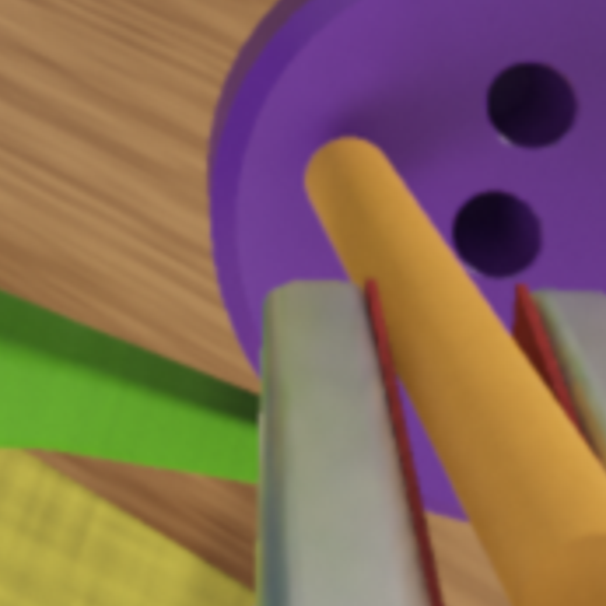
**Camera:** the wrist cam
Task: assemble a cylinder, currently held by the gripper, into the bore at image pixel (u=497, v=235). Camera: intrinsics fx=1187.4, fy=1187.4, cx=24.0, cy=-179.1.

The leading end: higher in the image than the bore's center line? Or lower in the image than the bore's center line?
higher
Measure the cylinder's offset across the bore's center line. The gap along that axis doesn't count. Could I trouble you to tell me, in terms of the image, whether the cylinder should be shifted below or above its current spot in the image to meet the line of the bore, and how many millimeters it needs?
Below, 5.5 mm
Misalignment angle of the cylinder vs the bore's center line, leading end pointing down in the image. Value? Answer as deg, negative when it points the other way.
-8
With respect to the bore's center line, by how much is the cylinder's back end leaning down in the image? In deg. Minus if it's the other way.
8
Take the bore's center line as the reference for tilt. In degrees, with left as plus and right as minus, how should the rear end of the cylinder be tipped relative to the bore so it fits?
+6°
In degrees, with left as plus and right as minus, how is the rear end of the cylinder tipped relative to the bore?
-6°
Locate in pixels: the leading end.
(347, 179)
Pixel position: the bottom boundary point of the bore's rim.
(497, 278)
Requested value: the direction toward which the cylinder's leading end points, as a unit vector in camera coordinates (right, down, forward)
[0.03, -0.11, 0.99]
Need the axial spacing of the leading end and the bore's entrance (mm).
4.4 mm
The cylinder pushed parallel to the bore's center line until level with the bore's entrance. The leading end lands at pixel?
(340, 166)
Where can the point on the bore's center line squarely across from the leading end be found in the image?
(511, 251)
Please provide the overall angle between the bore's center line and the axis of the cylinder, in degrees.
10 degrees
